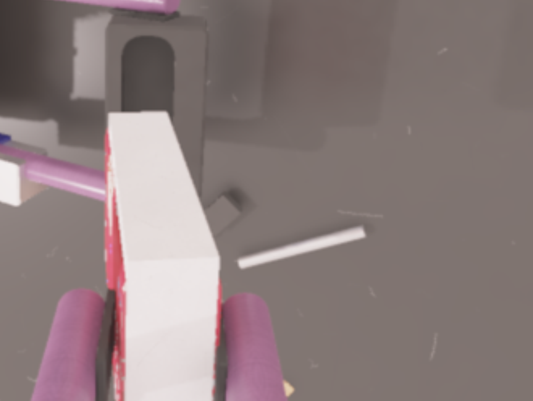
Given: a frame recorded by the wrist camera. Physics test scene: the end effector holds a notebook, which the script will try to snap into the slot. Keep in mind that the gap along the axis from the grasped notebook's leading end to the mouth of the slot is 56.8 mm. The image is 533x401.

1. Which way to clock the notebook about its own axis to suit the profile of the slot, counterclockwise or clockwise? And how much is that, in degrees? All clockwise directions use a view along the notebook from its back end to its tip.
0°

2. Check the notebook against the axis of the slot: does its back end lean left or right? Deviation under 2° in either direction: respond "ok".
right

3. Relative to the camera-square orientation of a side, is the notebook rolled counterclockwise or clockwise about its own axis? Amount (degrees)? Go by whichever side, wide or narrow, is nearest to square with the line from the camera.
10° clockwise

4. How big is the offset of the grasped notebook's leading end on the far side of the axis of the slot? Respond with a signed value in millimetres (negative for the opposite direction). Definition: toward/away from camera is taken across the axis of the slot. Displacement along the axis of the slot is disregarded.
13.6
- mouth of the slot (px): (147,106)
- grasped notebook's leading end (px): (136,194)
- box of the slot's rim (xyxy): [120, 35, 174, 172]
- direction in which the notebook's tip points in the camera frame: [-0.14, -0.29, 0.95]
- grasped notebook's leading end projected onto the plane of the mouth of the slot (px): (143,136)
